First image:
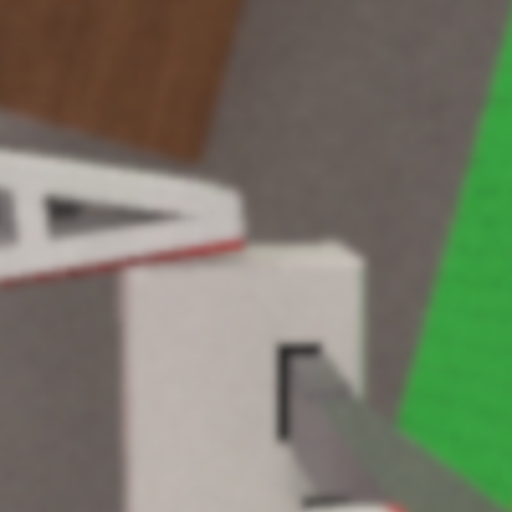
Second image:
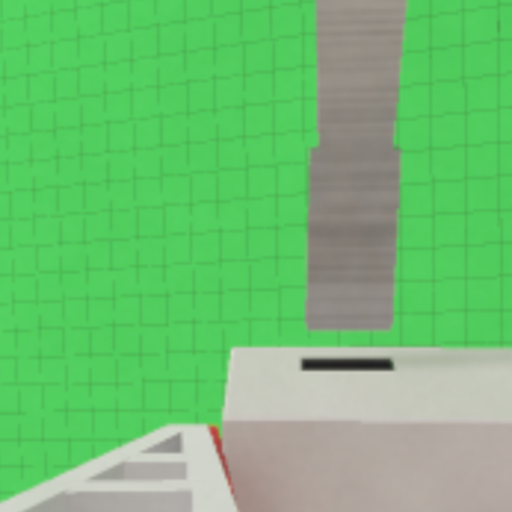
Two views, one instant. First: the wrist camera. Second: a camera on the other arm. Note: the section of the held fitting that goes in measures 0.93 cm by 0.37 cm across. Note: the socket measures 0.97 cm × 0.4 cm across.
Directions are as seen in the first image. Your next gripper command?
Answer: It's lined up and straight, so push it straight in.
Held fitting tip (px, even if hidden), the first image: [305, 400]
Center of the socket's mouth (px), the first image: [300, 392]
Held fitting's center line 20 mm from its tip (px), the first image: [335, 440]
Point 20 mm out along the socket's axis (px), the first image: [328, 430]
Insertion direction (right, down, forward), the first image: [0.02, -0.24, 0.97]
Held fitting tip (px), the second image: [348, 326]
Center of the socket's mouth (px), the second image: [346, 364]
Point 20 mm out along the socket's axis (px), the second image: [353, 183]
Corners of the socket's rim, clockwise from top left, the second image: [302, 358], [389, 358], [392, 369], [303, 369]
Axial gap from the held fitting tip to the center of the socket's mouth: 4.4 mm
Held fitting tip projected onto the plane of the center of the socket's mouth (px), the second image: [346, 364]
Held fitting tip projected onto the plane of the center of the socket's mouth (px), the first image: [300, 392]
